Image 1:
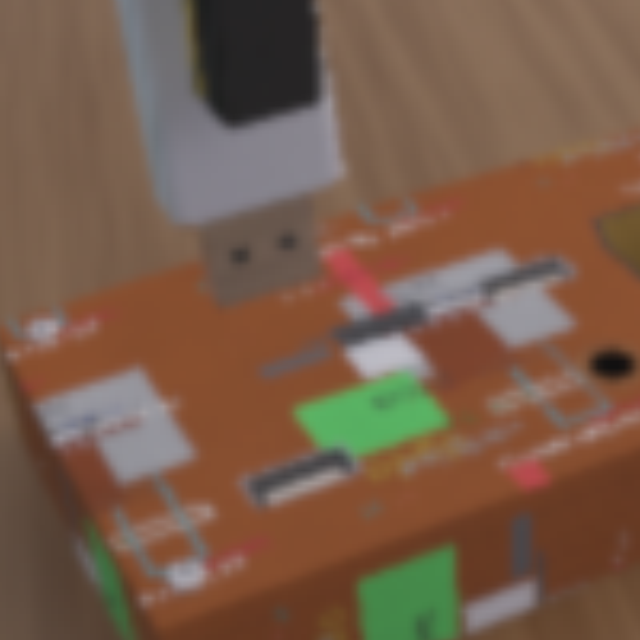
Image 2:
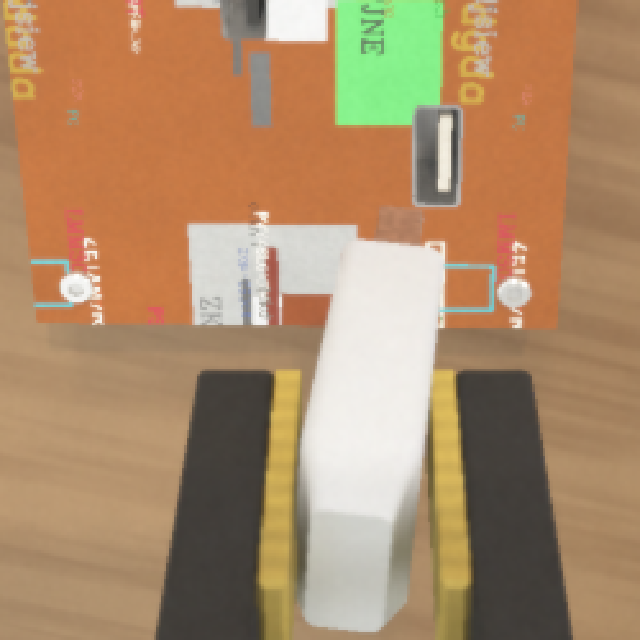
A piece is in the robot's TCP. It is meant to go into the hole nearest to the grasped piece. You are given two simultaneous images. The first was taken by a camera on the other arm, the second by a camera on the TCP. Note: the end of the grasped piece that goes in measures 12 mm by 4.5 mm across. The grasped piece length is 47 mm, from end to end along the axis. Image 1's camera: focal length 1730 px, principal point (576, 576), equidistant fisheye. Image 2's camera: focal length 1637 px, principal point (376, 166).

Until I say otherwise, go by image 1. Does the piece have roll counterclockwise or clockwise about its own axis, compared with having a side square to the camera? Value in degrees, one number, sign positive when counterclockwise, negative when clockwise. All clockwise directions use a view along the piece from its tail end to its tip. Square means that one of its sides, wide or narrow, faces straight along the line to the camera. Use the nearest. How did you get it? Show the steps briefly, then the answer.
Across its tip, its midline runs from (213, 302) to (317, 269)
Square to the camera, that would run from (211, 296) to (320, 275)
So it's rolled about 13° counterclockwise
So: 13
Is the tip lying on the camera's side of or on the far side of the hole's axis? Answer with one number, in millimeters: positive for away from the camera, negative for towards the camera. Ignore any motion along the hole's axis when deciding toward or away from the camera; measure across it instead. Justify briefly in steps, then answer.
Image 1: tip at (266, 285), hole at (300, 475)
Image 2: tip at (397, 256), hole at (437, 156)
Let g be the gap along the axis, d the offset away from image 1's camera, and s the offset to the right in image 1
s ≈ -1.4 mm
In image 1 it looks 20.7 mm out along the axis: 0.77 g + 0.64 d = 20.7
In image 2 it looks -4.5 mm across the axis (right is positive): -0.93 d + 0.38 s = -4.5
Solving: g = 23.3 mm, d = 4.3 mm
So: 4.3
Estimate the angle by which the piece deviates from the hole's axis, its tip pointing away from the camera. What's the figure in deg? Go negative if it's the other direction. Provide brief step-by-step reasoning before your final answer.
If it were straight, the piece would be seen about 56° from end-on
It's seen about 60° from end-on
Its tail end leans 60 - 56 = 4° away from the camera, so its tip points towards the camera
So: -4
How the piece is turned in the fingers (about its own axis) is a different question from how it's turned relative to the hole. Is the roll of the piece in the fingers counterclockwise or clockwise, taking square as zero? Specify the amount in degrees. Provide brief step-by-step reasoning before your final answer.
Across its tip, its midline runs from (213, 302) to (317, 269)
Square in the fingers, that would run from (214, 304) to (316, 268)
So it's rolled about 4° clockwise
So: Clockwise, 4 degrees
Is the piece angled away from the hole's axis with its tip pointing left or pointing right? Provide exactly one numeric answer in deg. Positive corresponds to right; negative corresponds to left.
3
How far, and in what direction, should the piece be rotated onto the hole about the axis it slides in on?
4 degrees counterclockwise
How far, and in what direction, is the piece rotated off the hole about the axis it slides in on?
4 degrees clockwise
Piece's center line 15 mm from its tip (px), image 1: (244, 162)
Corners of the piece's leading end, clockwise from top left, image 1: (207, 293), (311, 261), (324, 278), (219, 311)
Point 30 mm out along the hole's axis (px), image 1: (275, 254)
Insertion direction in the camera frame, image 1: [-0.01, 0.72, 0.69]
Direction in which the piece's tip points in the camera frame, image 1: [0.05, 0.76, 0.65]
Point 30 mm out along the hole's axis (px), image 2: (442, 290)
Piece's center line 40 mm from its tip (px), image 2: (357, 511)
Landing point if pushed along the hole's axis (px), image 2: (398, 155)
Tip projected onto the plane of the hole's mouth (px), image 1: (286, 453)
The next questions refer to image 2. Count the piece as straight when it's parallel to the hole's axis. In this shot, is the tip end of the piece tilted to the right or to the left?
It's tilted to the right.
